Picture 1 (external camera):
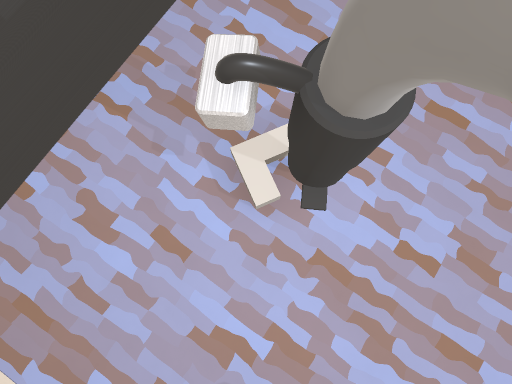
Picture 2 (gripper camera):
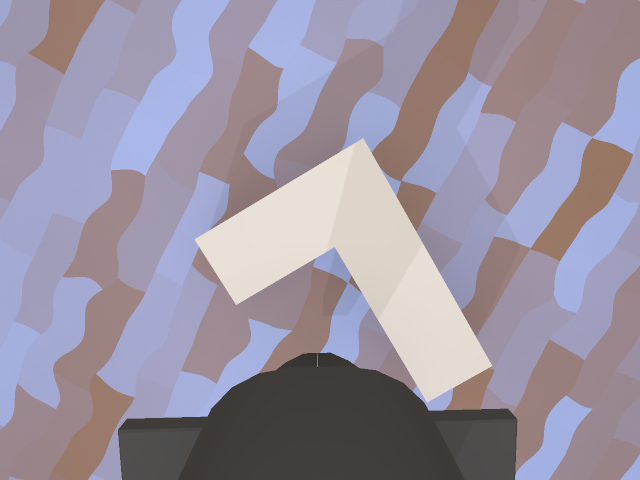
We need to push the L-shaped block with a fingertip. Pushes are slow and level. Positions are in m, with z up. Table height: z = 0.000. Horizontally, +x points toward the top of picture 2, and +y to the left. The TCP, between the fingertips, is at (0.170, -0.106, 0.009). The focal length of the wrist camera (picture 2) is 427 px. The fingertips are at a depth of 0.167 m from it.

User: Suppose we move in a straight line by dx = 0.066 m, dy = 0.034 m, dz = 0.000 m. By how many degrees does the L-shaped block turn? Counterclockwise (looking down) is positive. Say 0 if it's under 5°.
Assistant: -41
